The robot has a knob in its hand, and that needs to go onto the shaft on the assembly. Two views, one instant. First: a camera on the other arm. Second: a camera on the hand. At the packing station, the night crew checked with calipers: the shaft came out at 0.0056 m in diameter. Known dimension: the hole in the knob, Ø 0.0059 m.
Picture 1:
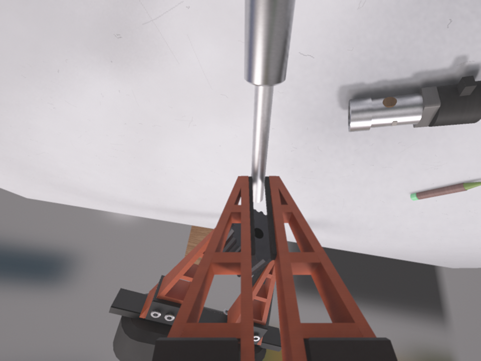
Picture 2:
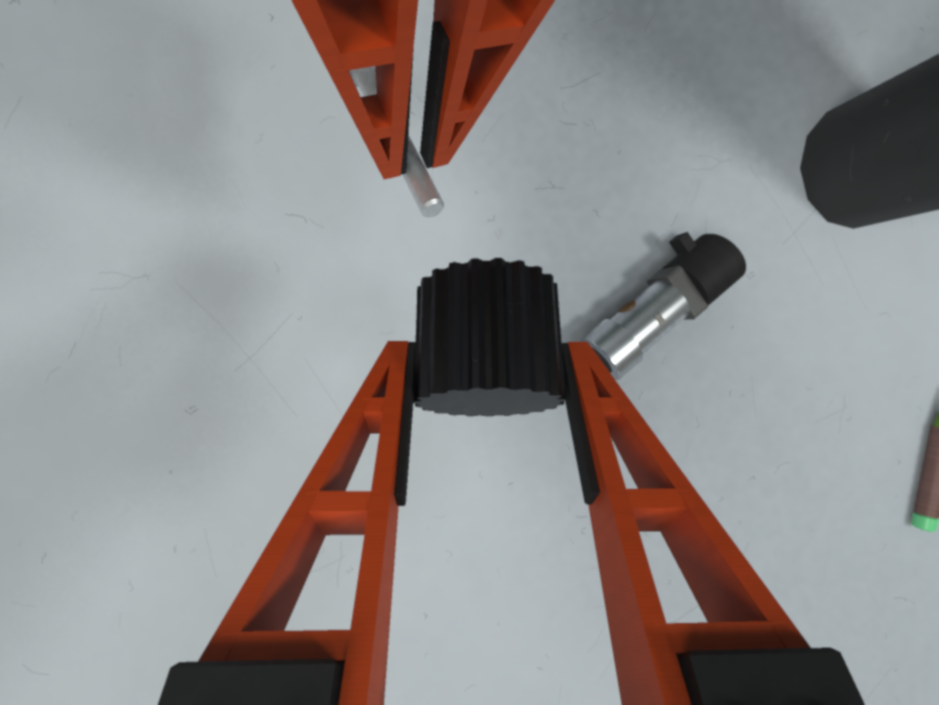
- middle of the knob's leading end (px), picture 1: (258, 233)
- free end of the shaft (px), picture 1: (256, 198)
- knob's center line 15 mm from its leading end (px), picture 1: (246, 245)
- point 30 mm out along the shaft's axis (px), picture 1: (253, 238)
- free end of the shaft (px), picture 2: (433, 210)
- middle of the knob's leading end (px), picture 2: (486, 292)
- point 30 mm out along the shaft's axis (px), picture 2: (490, 323)
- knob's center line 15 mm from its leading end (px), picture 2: (488, 363)
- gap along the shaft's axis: 23.7 mm
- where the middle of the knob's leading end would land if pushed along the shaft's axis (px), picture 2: (441, 205)
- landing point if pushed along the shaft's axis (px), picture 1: (261, 200)
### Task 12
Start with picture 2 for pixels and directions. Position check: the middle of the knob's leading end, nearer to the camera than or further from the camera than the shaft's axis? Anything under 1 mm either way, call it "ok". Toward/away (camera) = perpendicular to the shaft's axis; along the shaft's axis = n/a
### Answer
ok
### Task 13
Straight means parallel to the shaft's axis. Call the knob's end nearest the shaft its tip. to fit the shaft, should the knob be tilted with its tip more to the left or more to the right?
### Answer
left
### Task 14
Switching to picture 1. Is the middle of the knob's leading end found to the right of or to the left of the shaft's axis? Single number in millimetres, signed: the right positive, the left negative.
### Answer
2.0
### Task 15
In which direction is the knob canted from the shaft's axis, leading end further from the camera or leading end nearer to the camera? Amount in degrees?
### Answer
3° nearer
